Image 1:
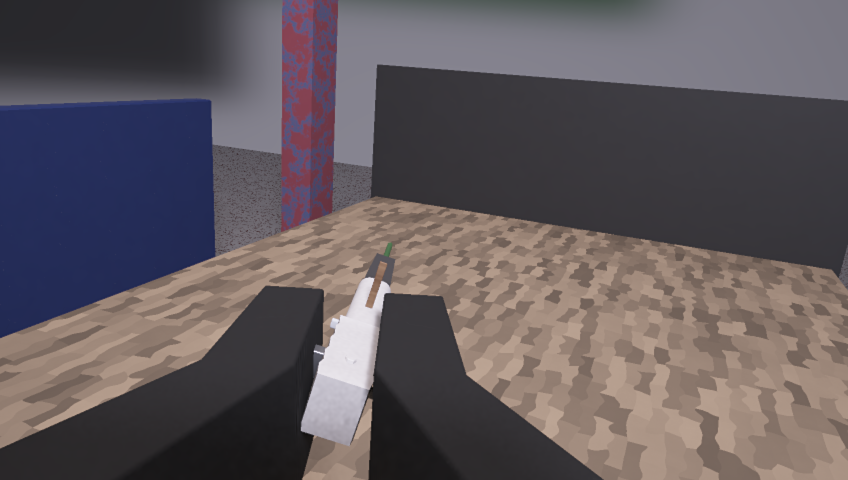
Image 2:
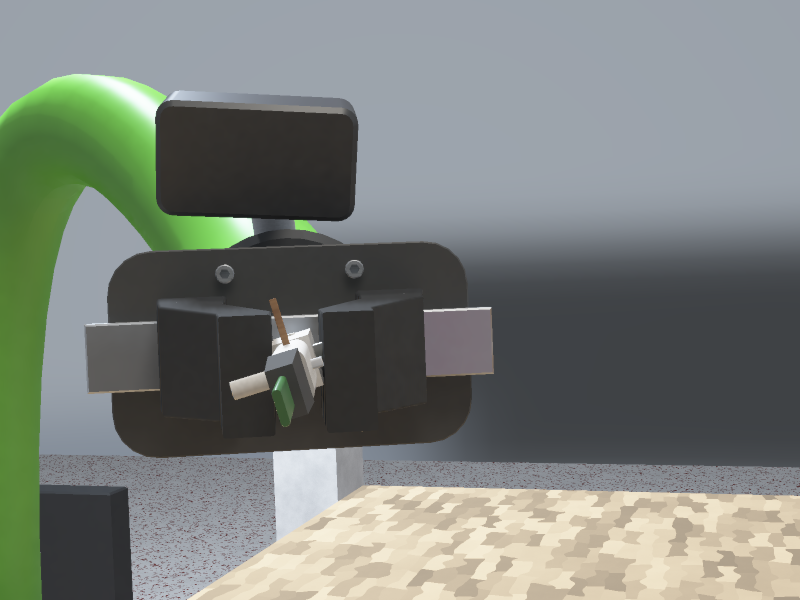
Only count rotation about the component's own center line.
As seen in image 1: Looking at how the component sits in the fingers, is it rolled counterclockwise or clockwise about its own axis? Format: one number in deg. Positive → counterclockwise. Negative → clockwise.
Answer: -14.8
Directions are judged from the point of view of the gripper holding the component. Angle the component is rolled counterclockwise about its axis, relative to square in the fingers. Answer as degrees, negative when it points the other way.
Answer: -14.8
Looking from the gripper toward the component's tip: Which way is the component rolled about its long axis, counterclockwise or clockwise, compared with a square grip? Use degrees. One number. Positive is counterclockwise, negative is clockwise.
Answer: -14.8
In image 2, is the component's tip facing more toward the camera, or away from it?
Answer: toward
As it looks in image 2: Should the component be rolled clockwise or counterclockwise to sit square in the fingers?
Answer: clockwise
